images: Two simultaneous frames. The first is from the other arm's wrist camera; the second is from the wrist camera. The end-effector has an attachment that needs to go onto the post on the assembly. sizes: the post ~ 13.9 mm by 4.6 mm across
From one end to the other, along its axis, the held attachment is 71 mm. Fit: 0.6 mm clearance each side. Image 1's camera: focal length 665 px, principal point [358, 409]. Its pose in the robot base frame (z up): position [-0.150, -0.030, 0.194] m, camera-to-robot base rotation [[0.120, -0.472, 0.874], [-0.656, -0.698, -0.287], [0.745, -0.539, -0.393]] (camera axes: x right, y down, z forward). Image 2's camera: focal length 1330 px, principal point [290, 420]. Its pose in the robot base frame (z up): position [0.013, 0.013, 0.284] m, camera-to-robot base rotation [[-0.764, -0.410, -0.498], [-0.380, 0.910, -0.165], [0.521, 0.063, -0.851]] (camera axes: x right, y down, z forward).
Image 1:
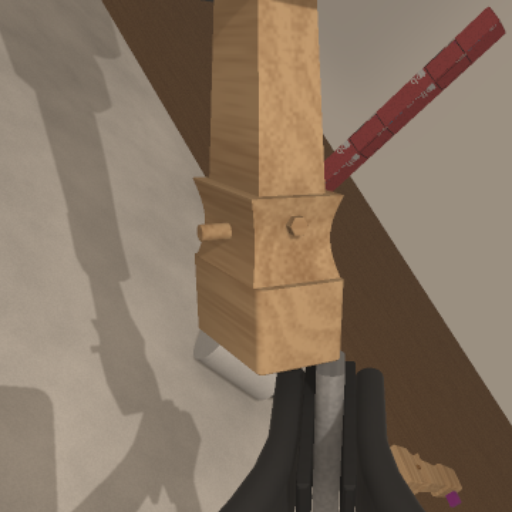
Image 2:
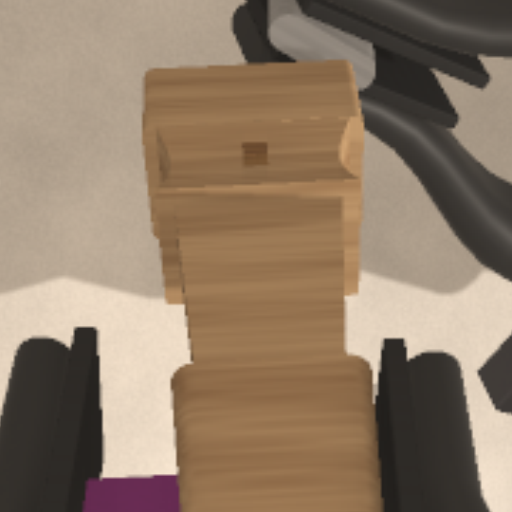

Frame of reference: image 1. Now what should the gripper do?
Tilt the attachment's back end 4° away from the viewer, pivoting on its leading end. Twist it 33° clockwise, as seen from its back end. Move the attachment 10.8 mm to the right and 3.8 mm toward the viewer. Then slide it straight on.
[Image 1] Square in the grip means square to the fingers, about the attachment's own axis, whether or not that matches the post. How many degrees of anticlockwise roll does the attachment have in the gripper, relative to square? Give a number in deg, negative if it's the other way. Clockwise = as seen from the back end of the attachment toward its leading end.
4
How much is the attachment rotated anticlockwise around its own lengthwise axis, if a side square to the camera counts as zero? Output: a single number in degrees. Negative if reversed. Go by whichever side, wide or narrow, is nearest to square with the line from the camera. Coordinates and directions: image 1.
27
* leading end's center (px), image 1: [266, 343]
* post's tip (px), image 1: [330, 362]
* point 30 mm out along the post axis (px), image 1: [338, 170]
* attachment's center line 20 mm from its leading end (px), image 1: [265, 222]
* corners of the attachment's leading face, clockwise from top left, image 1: [196, 327], [272, 316], [342, 360], [258, 377]
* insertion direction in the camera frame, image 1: [-0.05, 0.92, 0.39]
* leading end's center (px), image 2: [250, 120]
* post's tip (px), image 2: [322, 53]
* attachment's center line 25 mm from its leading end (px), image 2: [260, 241]
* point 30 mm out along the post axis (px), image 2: [330, 188]
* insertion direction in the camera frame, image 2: [-0.01, -0.66, 0.75]
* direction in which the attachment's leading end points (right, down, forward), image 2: [-0.06, -0.68, 0.73]
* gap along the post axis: 1.7 mm
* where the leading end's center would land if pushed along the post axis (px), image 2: [251, 113]
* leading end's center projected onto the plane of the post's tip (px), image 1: [266, 353]
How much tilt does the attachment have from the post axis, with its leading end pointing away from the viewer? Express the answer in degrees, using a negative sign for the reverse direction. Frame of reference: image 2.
-2
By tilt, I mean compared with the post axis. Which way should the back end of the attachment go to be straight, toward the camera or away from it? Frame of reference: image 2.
Toward the camera, by 2°.
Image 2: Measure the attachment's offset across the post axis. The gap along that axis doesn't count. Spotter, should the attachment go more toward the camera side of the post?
Yes
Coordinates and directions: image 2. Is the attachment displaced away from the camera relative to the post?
Yes
